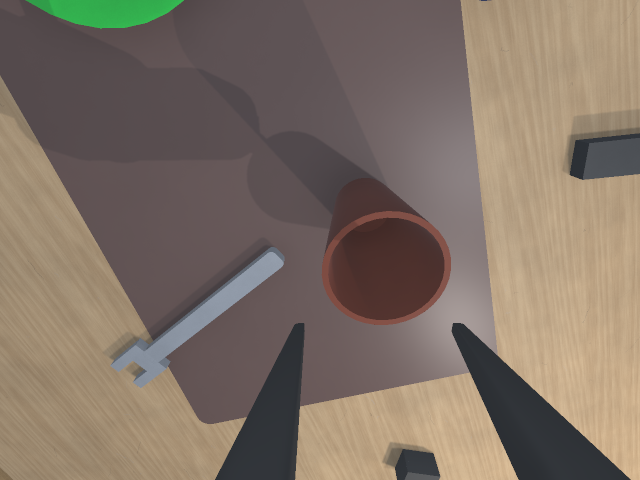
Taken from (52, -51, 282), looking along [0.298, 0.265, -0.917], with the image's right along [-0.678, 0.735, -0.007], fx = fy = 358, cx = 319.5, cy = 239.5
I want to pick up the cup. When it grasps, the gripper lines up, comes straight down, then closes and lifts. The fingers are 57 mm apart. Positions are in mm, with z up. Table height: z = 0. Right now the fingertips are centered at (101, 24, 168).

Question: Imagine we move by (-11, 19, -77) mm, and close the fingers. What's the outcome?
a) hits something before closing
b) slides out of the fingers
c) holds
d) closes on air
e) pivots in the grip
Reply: c

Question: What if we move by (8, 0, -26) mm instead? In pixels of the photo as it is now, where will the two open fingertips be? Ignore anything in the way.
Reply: (295, 303) and (419, 303)

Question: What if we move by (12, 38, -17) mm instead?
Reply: (350, 364) and (471, 364)

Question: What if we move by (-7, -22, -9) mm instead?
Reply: (275, 270) and (422, 270)

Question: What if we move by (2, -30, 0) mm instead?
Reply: (240, 286) and (395, 286)

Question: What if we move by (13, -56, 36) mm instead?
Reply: (107, 324) and (322, 324)

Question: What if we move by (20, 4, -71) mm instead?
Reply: (293, 276) and (390, 276)

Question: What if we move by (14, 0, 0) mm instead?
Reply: (281, 348) and (424, 348)
